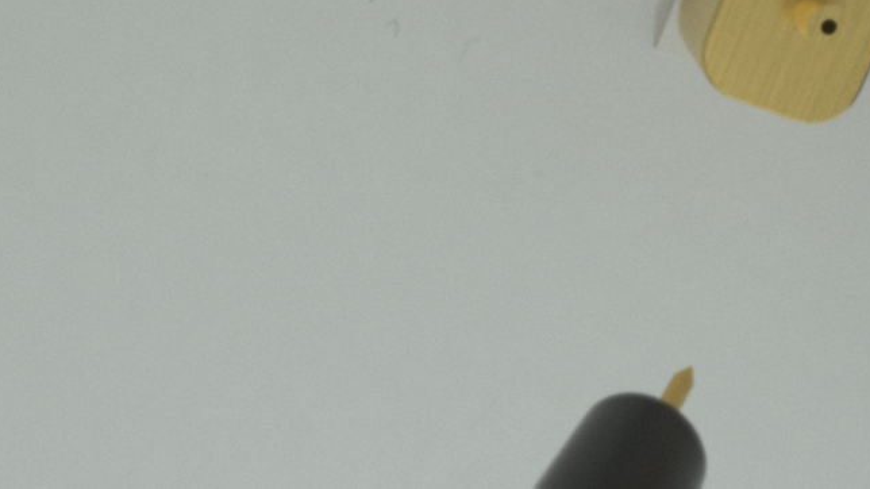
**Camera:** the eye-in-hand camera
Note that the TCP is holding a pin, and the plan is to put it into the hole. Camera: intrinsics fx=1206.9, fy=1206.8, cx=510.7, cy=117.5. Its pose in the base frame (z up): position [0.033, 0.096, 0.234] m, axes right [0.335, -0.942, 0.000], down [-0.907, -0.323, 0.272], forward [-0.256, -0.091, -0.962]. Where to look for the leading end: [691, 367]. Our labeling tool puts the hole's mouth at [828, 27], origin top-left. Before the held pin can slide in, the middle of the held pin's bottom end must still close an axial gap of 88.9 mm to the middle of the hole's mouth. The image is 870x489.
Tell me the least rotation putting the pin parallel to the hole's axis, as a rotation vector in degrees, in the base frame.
[21, 6, 0]

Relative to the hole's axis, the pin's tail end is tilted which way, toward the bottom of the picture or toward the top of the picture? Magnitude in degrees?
1° up

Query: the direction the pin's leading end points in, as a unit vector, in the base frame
[0.10, -0.36, -0.93]

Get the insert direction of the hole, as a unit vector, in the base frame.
[0.00, 0.00, -1.00]

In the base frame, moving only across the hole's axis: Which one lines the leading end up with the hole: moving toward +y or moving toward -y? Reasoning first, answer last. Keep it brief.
Move to the right ≈ 34.1 mm, along [0.34, -0.94, 0.00]
Move toward the bottom of the picture ≈ -13.6 mm, along [-0.94, -0.34, 0.00]
y: 34.1 × -0.94 + -13.6 × -0.34 = -27.4 mm
Answer: -y

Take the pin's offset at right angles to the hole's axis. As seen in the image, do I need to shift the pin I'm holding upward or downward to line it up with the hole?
upward

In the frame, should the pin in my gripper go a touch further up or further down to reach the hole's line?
up

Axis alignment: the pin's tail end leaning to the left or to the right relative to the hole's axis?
Left

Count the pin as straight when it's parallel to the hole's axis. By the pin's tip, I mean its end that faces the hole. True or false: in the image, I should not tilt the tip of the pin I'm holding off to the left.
False

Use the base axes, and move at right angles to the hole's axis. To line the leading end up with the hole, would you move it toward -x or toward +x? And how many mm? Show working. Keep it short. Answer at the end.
Move to the right ≈ 34.1 mm, along [0.34, -0.94, 0.00]
Move toward the bottom of the picture ≈ -13.6 mm, along [-0.94, -0.34, 0.00]
x: 34.1 × 0.34 + -13.6 × -0.94 = 24.4 mm
Answer: 24.4 mm +x
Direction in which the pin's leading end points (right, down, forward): [0.37, -0.23, 0.90]
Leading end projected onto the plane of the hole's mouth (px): [612, 109]
